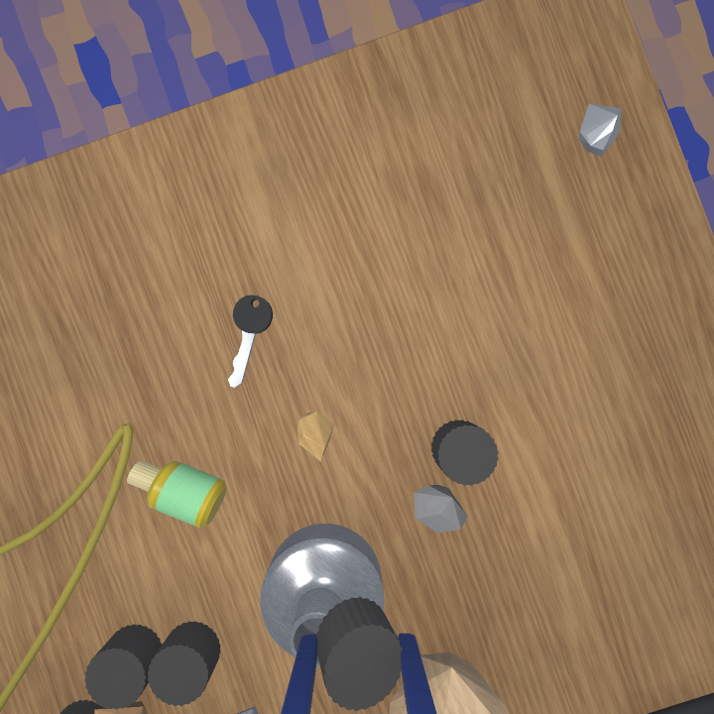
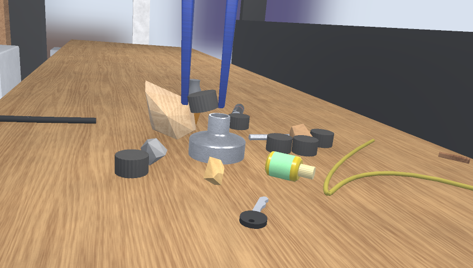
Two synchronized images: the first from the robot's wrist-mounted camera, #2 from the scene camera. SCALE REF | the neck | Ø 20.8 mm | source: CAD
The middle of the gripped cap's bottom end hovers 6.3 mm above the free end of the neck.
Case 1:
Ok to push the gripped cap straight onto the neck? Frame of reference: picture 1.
No. Tilt the gripped cap's tail end 15° left and 2° away from the camera, pivoting on its leading end. Shift the gripped cap 13.1 mm left and 7.7 mm away from the camera. Then slide it straight on.
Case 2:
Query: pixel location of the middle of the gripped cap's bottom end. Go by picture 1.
(352, 635)
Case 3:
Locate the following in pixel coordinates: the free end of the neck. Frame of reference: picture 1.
(316, 640)
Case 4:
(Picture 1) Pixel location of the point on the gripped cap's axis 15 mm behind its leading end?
(364, 667)
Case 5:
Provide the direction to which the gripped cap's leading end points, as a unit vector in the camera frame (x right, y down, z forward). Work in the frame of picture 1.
[-0.27, 0.02, 0.96]
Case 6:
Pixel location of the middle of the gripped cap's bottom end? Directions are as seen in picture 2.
(204, 109)
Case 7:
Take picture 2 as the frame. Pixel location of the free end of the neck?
(219, 115)
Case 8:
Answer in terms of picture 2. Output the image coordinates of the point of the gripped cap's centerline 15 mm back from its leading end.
(201, 93)
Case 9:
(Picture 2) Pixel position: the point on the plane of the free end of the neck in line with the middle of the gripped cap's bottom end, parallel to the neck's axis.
(204, 115)
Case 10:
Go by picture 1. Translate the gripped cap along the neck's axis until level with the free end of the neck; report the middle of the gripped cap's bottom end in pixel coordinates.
(352, 622)
